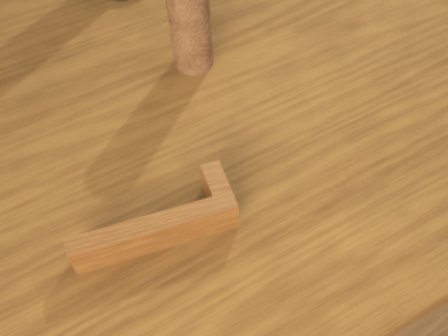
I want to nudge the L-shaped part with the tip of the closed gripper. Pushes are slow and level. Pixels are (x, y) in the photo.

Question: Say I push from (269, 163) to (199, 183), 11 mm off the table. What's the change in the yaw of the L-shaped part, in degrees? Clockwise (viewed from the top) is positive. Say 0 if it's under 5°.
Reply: -15
